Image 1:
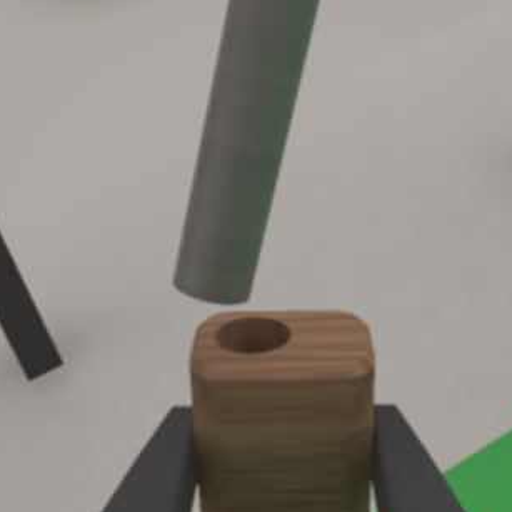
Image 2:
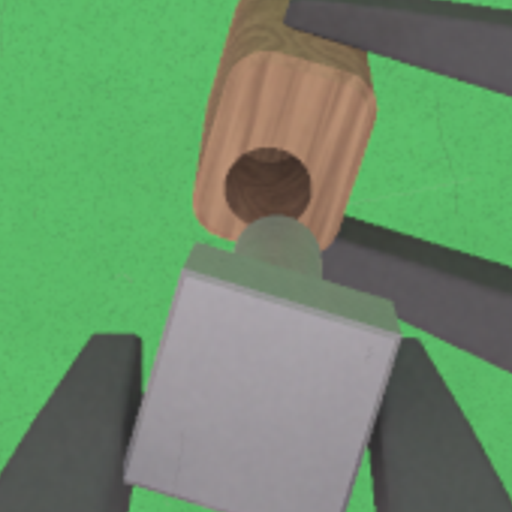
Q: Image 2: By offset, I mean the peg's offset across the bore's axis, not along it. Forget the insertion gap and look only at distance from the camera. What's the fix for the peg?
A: Move it toward the camera.
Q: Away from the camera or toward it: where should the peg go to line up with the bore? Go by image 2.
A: Toward it
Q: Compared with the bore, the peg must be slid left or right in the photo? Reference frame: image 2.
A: Left
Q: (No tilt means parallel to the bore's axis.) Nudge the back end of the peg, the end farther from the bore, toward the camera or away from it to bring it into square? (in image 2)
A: Away from it
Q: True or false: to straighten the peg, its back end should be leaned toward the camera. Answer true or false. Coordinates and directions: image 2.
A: false
